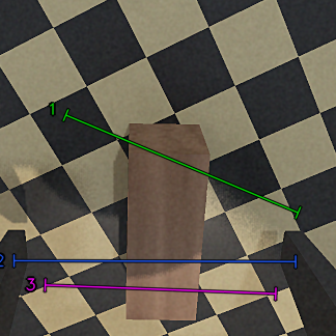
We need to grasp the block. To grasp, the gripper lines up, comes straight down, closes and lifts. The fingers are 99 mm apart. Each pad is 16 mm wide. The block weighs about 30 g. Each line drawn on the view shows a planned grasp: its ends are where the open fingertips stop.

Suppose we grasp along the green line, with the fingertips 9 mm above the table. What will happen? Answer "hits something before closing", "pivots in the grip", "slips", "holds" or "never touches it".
holds
